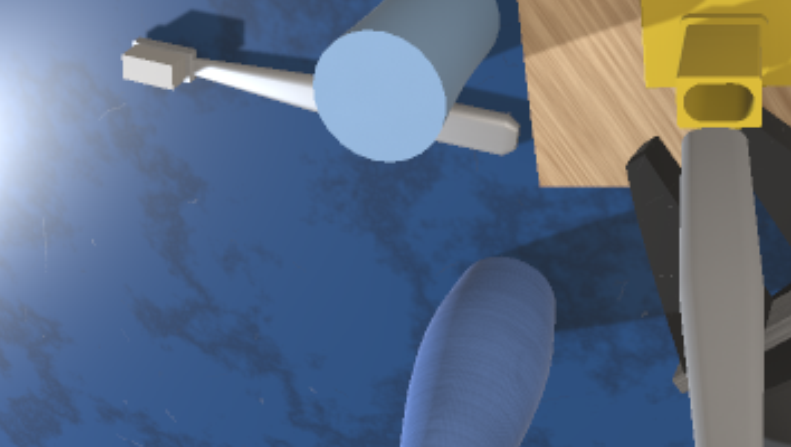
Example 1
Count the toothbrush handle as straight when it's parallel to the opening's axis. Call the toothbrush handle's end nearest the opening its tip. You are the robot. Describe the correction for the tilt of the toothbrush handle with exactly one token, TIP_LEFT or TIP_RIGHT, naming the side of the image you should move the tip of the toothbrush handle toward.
TIP_RIGHT
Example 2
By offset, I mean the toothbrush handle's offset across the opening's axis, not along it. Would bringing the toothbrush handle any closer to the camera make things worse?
Yes
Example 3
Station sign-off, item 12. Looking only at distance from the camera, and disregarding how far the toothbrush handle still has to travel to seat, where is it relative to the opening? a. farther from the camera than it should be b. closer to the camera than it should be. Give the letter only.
b
